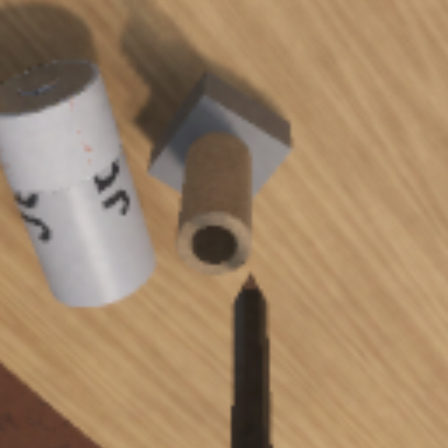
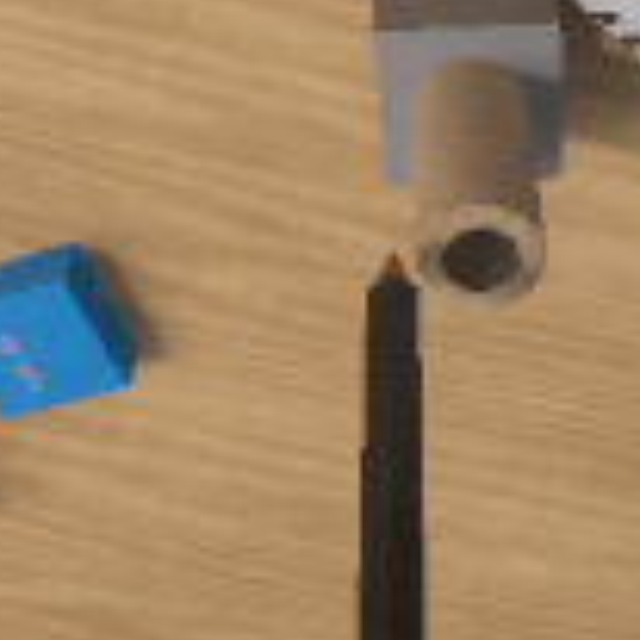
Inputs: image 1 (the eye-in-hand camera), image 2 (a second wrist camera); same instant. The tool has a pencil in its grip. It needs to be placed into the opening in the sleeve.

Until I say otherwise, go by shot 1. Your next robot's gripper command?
Shift the pencil 8.7 mm to the left and 8.0 mm toward the viewer. Then guide it straight in.
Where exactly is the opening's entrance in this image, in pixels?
[214, 245]
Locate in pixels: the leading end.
[250, 274]
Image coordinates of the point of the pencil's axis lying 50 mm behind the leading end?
[251, 431]
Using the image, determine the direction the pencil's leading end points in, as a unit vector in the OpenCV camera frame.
[-0.02, -0.54, 0.84]
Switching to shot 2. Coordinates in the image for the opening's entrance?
[481, 260]
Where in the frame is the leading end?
[393, 253]
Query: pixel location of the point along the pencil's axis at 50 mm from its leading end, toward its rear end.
[392, 530]
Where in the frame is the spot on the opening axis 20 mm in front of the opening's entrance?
[487, 357]
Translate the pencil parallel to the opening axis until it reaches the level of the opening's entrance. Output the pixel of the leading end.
[393, 252]
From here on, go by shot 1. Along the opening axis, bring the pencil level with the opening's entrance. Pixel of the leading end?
[250, 274]
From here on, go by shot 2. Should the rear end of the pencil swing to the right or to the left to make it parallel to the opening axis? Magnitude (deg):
0.0 degrees
